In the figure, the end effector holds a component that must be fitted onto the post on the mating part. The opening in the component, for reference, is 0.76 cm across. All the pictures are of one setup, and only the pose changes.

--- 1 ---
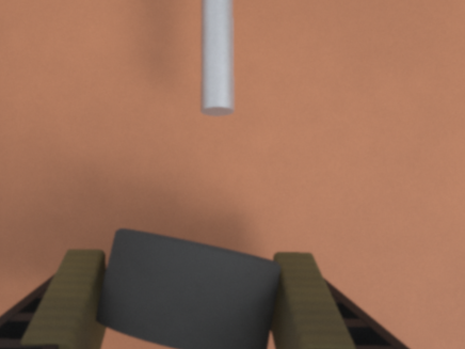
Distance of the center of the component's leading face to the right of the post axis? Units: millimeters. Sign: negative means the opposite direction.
-4
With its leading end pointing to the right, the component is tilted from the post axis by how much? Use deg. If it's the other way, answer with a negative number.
11.2

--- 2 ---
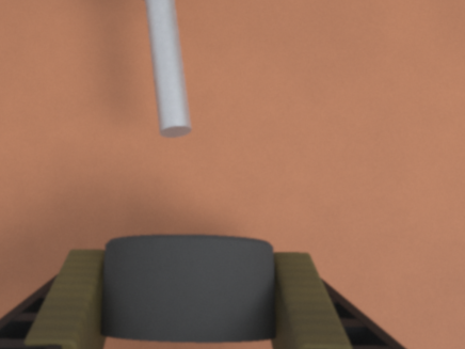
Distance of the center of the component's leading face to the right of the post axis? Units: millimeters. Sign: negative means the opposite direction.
0
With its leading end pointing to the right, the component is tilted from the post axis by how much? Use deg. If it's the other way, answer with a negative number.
7.6

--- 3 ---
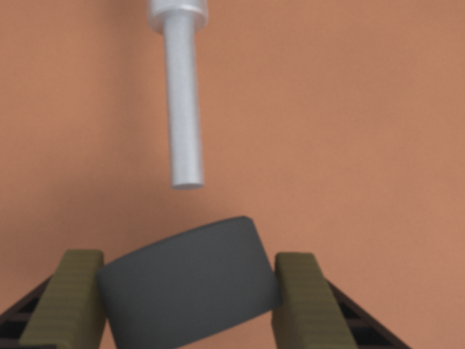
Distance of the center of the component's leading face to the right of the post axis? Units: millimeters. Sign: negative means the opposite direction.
-4
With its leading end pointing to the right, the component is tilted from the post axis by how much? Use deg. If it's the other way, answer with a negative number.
-16.7
